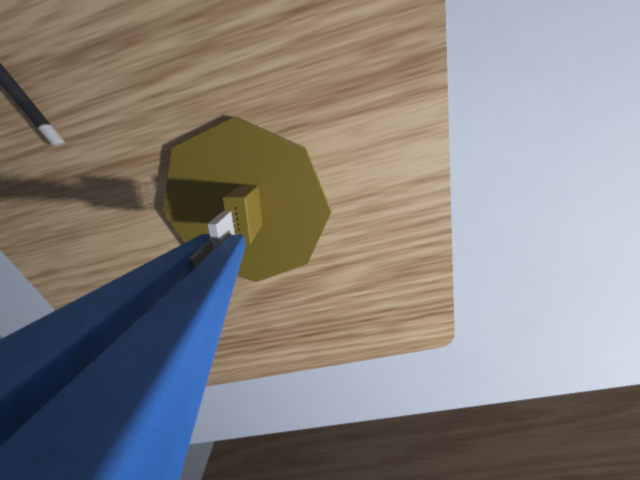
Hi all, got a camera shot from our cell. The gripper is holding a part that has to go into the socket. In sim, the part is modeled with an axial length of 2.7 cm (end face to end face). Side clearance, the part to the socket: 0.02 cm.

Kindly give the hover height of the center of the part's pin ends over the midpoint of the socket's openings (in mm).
5 mm
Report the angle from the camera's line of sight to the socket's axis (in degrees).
28°
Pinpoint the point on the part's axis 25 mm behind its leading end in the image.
[217, 243]
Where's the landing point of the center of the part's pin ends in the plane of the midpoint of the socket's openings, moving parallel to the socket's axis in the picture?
[237, 221]
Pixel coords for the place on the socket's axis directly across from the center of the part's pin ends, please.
[234, 225]
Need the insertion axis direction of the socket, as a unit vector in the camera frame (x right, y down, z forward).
[0.01, -0.42, 0.91]
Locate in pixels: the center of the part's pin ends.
[234, 225]
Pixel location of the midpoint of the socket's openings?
[237, 221]
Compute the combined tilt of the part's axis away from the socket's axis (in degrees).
0°
